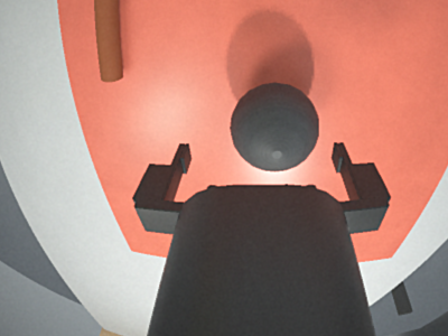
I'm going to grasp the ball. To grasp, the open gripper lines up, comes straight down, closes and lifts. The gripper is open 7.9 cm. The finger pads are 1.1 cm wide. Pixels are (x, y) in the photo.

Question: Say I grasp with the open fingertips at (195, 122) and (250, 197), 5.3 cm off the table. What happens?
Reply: The fingers miss it, and close on air.
